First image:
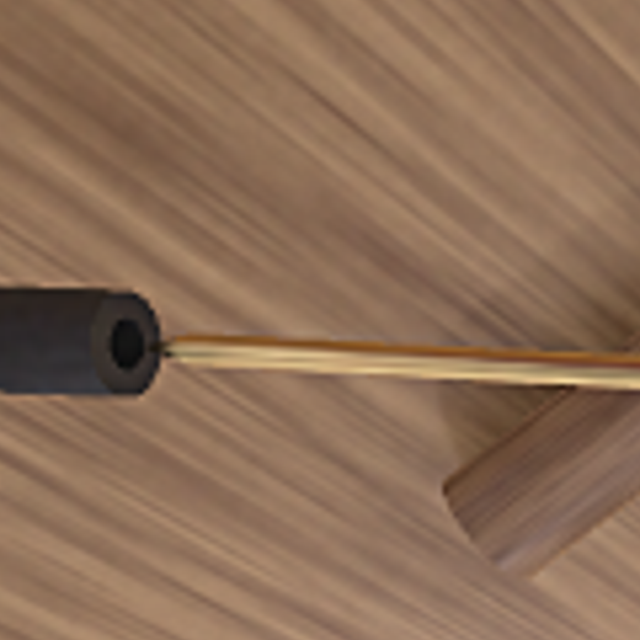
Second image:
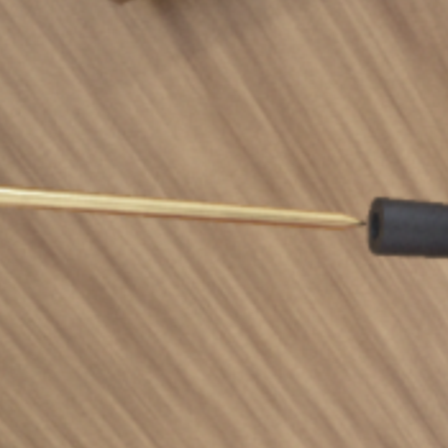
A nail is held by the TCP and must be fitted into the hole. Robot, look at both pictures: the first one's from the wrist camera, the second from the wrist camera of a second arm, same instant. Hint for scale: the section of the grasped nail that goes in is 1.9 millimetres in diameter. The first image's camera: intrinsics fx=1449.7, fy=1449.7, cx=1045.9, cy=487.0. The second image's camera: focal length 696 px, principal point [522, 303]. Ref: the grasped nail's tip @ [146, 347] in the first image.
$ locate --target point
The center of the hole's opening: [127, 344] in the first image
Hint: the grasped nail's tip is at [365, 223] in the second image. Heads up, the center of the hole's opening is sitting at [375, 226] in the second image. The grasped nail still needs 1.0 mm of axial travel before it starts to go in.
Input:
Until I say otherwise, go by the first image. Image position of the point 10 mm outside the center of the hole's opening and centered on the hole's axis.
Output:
[297, 351]
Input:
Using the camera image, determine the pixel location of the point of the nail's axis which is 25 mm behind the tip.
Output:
[571, 368]
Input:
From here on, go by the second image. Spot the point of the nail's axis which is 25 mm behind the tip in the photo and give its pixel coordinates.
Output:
[88, 202]
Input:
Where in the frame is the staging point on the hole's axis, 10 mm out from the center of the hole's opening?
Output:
[277, 218]
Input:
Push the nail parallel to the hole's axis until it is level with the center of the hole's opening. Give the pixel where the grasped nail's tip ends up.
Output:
[375, 224]
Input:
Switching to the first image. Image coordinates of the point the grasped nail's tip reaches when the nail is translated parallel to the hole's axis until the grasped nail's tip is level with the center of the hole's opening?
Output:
[129, 346]
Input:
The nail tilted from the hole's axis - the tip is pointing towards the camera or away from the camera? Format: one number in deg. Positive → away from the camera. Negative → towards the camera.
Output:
0.4
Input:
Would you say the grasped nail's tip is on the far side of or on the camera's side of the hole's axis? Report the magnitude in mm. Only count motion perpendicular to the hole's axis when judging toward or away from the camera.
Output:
far side, 0.1 mm
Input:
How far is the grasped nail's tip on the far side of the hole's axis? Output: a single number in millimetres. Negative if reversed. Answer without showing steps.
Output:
0.1
